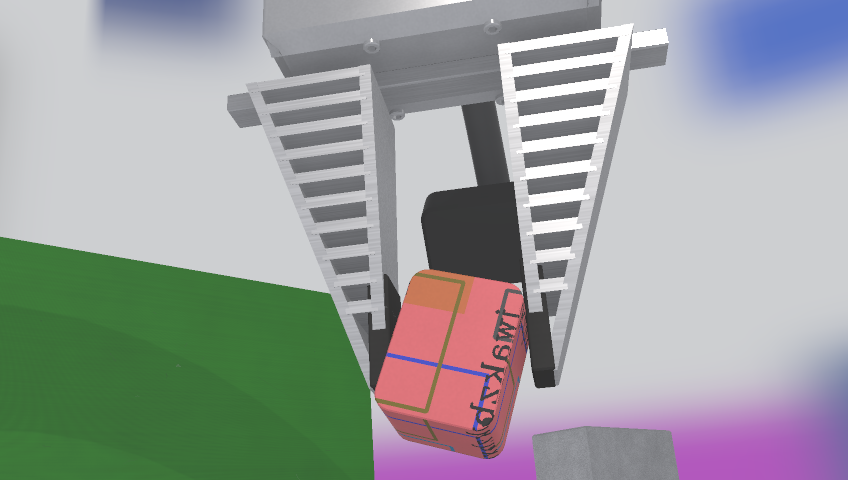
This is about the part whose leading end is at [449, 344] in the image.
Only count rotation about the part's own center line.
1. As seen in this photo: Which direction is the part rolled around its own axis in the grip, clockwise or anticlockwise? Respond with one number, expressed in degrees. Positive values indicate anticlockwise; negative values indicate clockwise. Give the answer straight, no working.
-18

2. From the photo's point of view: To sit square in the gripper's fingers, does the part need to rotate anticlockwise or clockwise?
Anticlockwise
